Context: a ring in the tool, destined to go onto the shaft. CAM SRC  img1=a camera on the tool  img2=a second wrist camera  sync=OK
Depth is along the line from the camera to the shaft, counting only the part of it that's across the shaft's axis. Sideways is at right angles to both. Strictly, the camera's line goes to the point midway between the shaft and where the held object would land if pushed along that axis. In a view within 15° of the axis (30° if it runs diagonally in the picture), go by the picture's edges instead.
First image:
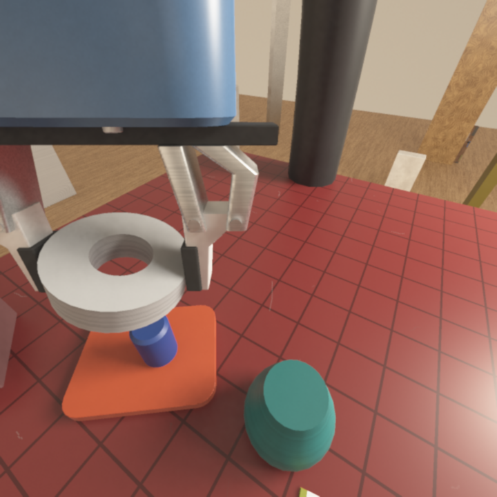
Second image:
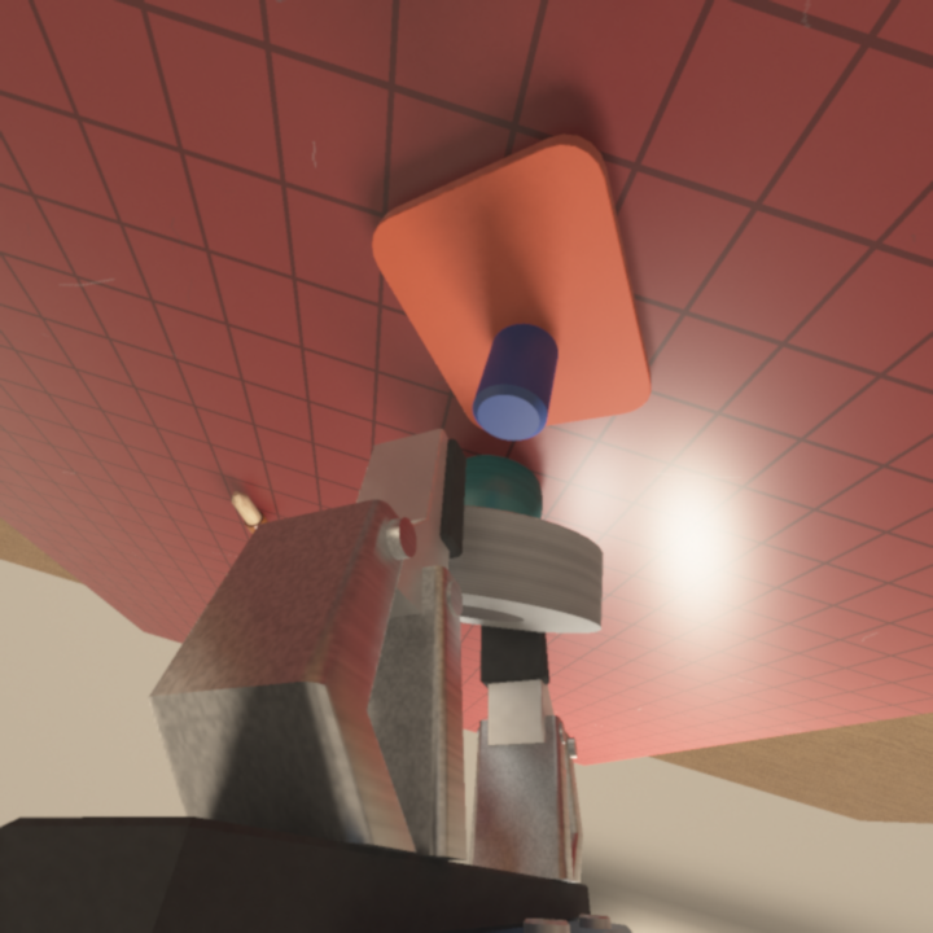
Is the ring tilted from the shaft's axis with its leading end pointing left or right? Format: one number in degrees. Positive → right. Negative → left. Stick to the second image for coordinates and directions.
-6

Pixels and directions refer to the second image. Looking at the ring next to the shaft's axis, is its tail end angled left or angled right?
right

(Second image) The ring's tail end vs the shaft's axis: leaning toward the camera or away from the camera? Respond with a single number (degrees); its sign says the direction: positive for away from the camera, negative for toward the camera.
15
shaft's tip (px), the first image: [148, 325]
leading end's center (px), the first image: [124, 276]
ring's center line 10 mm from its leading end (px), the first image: [123, 261]
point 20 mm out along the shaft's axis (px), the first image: [138, 304]
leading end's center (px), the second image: [477, 544]
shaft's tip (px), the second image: [508, 418]
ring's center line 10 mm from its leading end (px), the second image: [471, 588]
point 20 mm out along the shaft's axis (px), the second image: [494, 472]
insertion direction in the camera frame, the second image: [0.23, -0.77, 0.60]
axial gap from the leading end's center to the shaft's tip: 41 mm
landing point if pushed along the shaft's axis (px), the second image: [509, 418]
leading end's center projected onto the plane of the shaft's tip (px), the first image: [148, 325]
